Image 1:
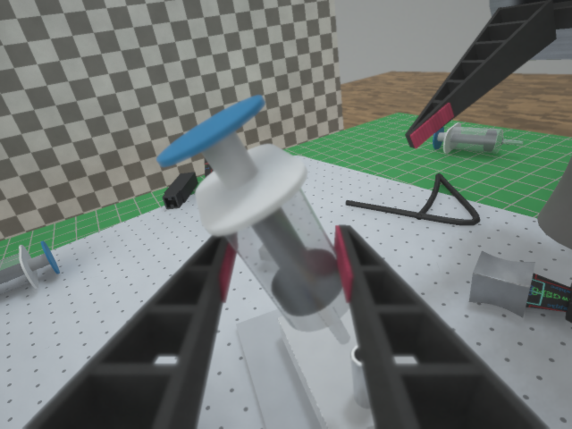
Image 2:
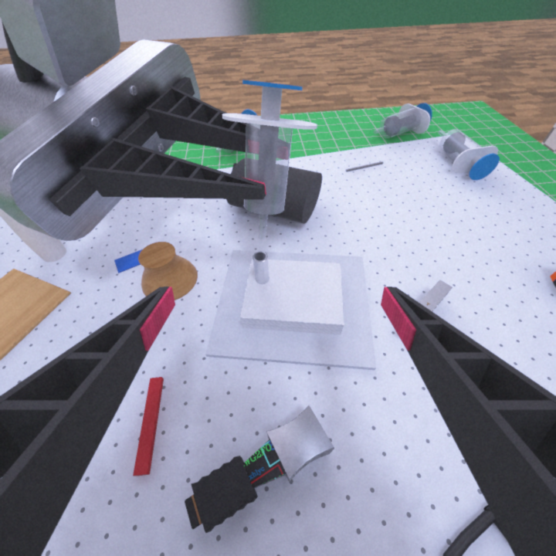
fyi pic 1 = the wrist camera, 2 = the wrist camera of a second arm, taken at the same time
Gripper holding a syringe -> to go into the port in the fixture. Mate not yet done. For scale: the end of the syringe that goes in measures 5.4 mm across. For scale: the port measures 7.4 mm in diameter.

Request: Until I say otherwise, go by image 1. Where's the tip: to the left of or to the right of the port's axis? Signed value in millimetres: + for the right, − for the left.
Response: -6
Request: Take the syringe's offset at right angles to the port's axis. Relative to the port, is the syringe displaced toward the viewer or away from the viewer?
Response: Toward the viewer
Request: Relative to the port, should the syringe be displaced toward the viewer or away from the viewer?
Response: Away from the viewer
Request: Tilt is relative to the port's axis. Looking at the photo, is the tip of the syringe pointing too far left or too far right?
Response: It's pointing too far right.
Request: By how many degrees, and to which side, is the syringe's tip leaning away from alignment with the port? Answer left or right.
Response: 19 degrees, right
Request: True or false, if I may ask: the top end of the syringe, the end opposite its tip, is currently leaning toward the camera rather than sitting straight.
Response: True
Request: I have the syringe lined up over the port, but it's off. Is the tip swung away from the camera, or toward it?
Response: Away from the camera.
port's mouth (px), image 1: [364, 354]
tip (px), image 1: [344, 339]
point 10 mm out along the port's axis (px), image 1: [363, 334]
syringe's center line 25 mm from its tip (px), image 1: [312, 288]
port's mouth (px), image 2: [260, 256]
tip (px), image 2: [261, 237]
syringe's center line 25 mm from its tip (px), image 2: [264, 198]
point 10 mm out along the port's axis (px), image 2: [258, 245]
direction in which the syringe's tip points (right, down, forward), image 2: [-0.09, 0.83, 0.55]
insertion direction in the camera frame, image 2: [0.02, 0.62, 0.78]
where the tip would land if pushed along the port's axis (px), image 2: [262, 249]
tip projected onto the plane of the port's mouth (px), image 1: [346, 359]
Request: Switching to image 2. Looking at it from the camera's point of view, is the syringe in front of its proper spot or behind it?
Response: behind
